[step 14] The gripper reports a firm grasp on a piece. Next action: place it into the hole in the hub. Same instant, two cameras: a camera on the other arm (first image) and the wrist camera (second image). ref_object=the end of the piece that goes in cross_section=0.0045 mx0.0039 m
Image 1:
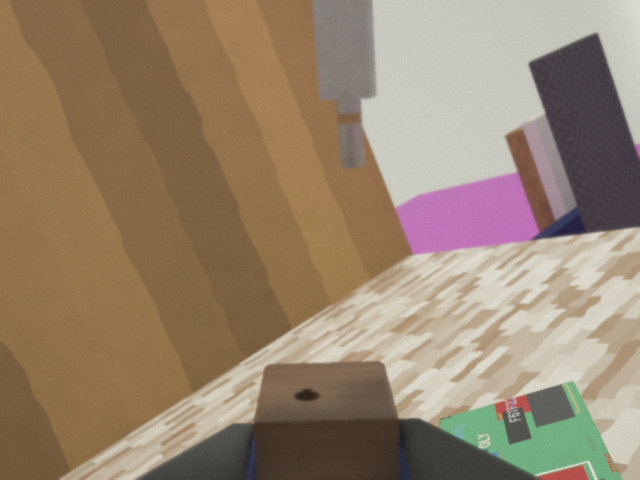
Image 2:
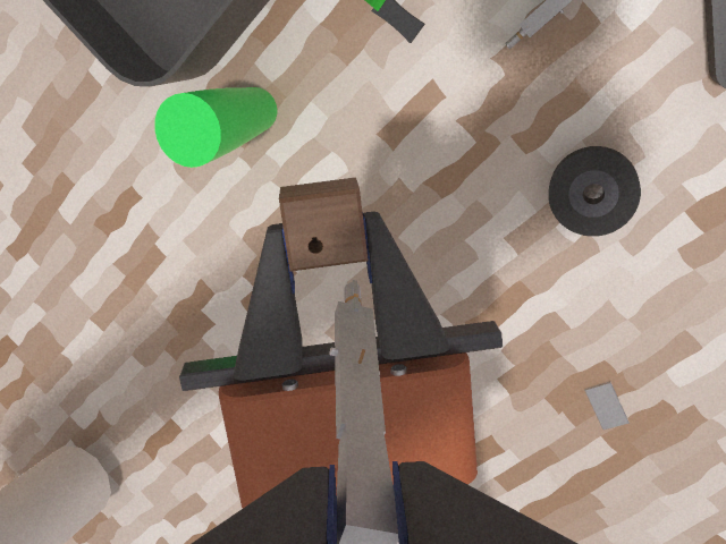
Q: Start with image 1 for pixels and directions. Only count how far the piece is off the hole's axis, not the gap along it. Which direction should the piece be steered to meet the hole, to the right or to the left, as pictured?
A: It should be steered to the left.
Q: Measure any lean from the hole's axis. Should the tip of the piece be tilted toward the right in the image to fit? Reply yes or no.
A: no
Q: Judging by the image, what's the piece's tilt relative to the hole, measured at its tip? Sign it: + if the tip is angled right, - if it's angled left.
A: 3°
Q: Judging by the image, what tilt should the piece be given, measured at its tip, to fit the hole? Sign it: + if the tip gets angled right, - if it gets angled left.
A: -3°
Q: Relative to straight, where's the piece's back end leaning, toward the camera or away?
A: It's leaning toward the camera.
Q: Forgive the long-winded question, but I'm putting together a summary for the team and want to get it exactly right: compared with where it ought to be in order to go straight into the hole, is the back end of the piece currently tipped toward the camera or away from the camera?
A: Toward
